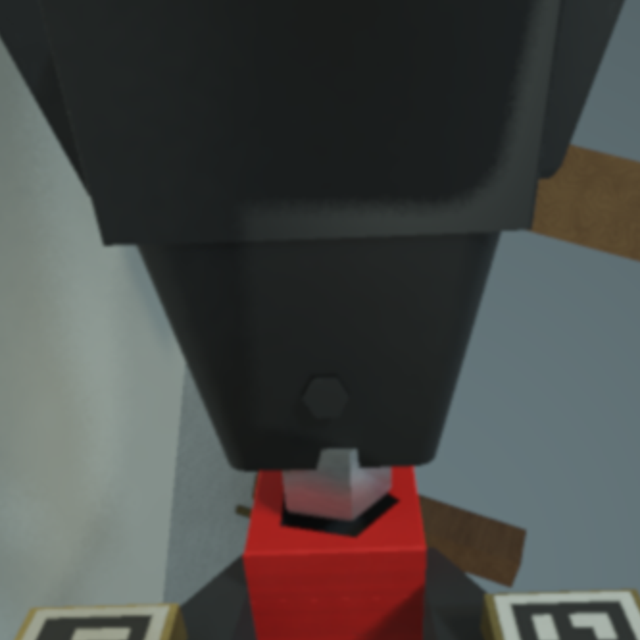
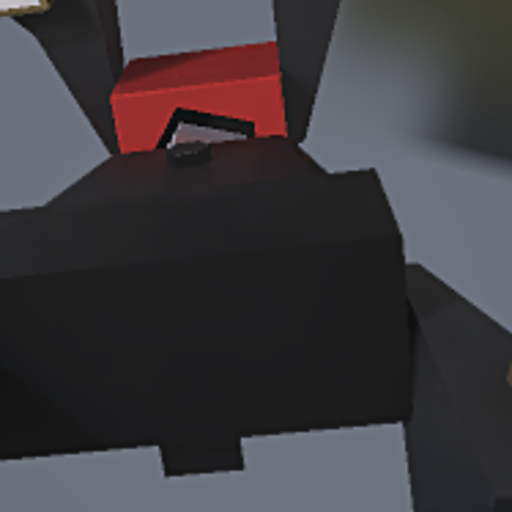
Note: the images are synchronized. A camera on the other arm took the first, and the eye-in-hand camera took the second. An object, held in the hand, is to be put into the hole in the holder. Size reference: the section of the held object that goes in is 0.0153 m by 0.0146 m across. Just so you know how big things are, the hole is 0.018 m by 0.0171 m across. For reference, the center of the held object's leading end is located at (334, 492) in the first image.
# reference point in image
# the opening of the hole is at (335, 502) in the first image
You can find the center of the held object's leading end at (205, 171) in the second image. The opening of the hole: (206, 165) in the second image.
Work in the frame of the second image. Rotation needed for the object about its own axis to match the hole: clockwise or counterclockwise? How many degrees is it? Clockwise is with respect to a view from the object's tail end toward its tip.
0°
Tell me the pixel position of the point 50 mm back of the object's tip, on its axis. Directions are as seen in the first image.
(309, 45)
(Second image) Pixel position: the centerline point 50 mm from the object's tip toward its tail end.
(179, 335)
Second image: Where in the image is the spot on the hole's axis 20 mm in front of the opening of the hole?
(198, 215)
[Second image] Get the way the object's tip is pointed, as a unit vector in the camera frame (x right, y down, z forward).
[0.02, -0.46, 0.89]
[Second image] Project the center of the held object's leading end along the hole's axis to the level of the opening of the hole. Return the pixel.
(206, 168)
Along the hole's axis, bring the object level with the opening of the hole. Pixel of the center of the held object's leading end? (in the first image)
(335, 501)
